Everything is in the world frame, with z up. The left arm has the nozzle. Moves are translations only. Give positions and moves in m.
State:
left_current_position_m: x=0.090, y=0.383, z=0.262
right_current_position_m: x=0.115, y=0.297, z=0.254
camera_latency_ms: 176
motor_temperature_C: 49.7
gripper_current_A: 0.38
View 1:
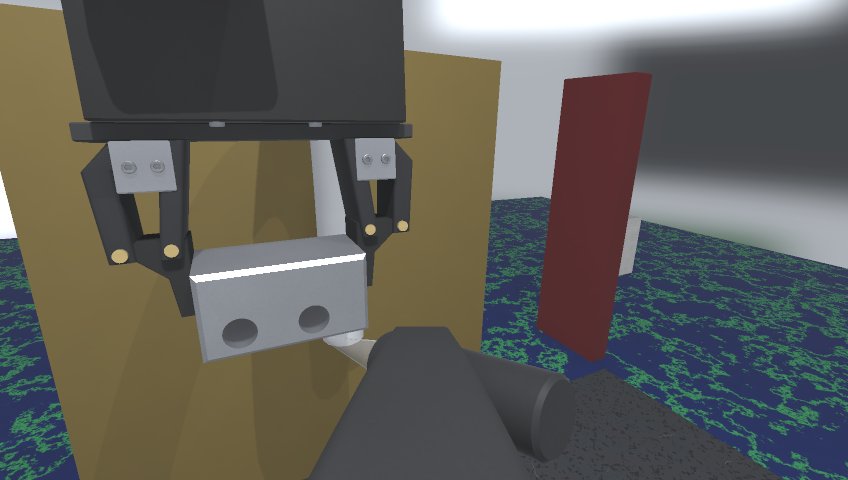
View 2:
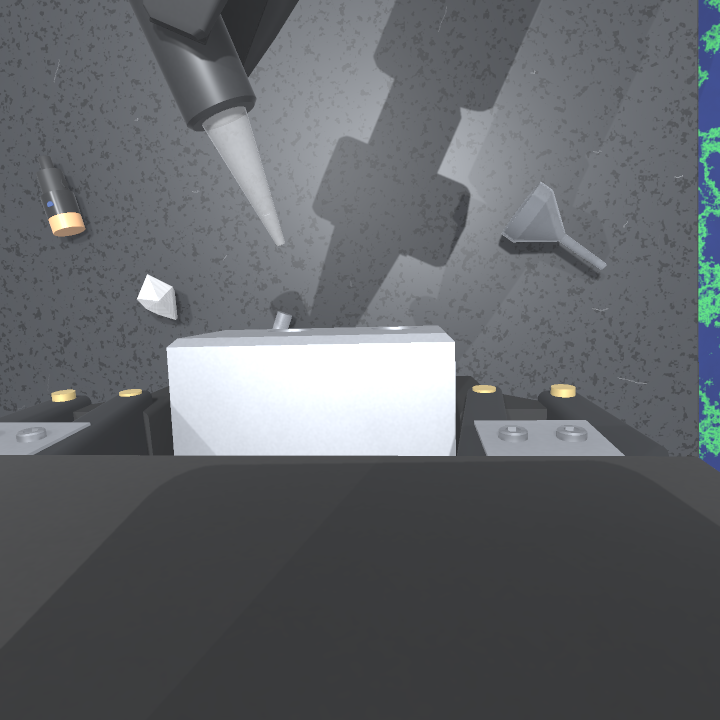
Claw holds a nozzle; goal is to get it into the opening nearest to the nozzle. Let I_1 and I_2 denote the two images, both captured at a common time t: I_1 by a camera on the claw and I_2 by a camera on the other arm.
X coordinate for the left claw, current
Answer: 0.090
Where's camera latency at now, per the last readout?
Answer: 176 ms
